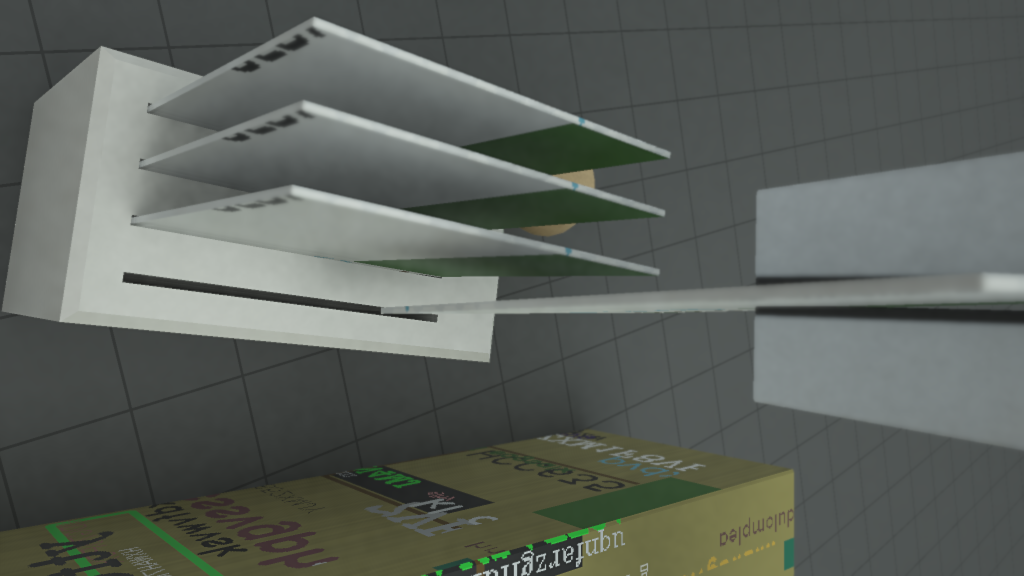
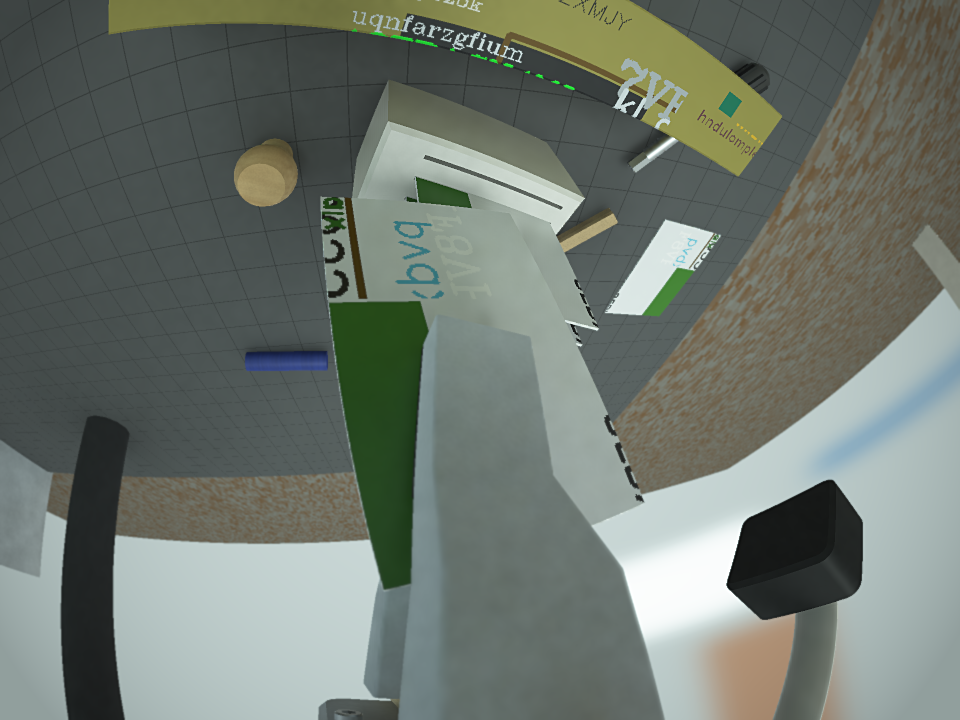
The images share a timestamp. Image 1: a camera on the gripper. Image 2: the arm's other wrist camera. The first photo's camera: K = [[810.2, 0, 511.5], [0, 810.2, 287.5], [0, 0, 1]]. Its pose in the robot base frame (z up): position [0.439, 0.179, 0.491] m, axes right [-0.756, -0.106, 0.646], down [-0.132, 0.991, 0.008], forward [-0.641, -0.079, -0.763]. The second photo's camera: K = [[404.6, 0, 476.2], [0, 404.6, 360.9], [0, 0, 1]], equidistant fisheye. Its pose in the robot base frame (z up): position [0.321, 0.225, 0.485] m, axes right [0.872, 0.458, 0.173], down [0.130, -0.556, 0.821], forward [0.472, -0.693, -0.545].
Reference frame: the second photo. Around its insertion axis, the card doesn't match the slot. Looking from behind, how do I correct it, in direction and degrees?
Clockwise by 7°

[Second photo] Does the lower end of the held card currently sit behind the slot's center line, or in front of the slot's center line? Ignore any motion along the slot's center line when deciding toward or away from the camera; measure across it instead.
In front

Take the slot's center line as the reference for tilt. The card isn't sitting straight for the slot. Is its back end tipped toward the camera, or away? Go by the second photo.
Away

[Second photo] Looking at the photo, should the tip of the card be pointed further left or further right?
It should be pointed further right.
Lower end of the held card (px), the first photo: (535, 310)
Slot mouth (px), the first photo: (301, 300)
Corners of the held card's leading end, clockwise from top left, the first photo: (389, 307), (655, 307), (655, 312), (389, 313)
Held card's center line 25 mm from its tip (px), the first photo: (636, 307)
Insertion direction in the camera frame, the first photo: [-0.65, -0.01, 0.76]
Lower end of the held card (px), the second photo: (422, 203)
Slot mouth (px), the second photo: (499, 182)
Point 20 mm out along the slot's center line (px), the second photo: (513, 216)
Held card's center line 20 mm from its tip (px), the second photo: (439, 255)
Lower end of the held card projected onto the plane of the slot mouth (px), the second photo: (416, 161)
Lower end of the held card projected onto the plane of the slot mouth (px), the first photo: (446, 306)
